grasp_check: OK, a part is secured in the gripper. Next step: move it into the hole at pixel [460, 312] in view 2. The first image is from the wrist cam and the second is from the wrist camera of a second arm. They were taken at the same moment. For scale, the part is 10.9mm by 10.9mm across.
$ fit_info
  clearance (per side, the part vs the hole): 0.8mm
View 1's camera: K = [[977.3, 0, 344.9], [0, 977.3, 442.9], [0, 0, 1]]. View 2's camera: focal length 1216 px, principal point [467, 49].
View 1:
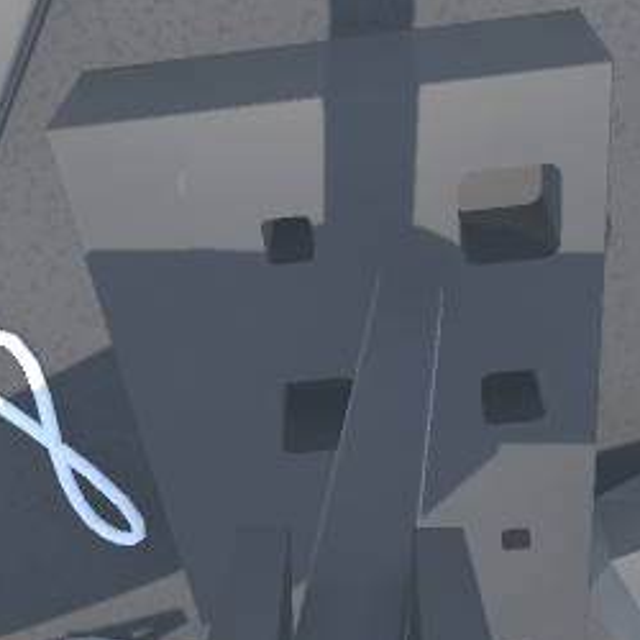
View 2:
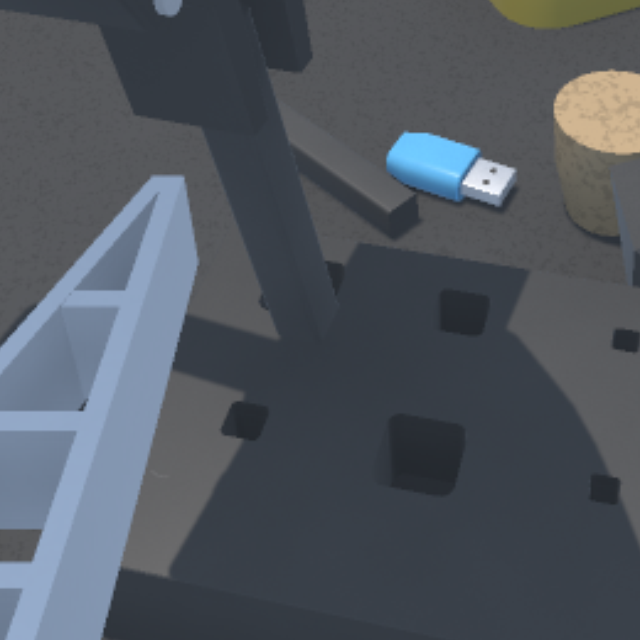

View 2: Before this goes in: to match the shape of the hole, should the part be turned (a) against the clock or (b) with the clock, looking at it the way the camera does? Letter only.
a
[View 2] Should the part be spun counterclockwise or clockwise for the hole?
Counterclockwise
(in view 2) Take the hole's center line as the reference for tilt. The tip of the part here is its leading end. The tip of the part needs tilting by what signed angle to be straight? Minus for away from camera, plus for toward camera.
+5°
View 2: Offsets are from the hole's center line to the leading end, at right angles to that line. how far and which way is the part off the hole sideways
34.2 mm left
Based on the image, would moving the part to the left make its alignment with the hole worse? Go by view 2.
Yes
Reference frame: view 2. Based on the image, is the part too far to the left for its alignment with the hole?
Yes
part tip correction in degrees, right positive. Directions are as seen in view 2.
-6
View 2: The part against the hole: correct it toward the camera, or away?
away
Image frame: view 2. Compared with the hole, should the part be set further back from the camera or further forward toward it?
Further back
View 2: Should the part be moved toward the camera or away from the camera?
away from the camera
